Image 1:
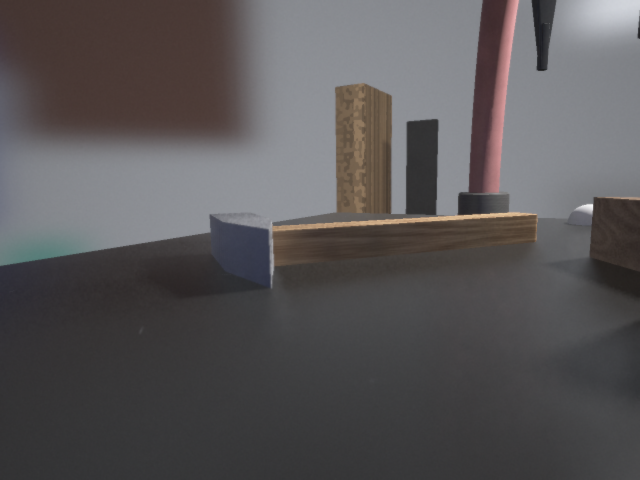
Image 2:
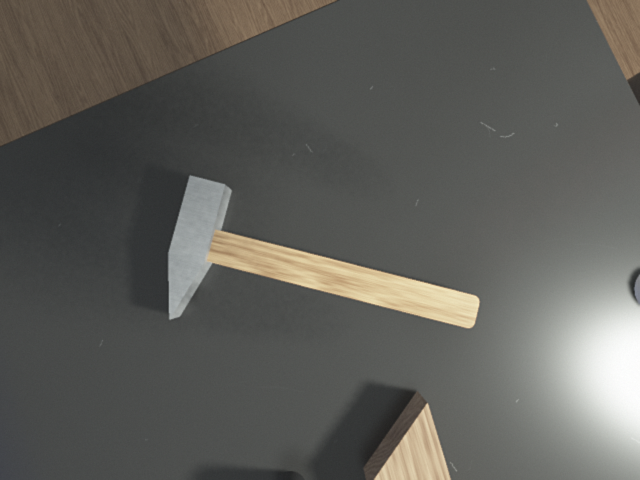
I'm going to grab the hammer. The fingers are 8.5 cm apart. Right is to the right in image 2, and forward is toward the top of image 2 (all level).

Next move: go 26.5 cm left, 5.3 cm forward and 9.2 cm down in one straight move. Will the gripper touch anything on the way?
No.
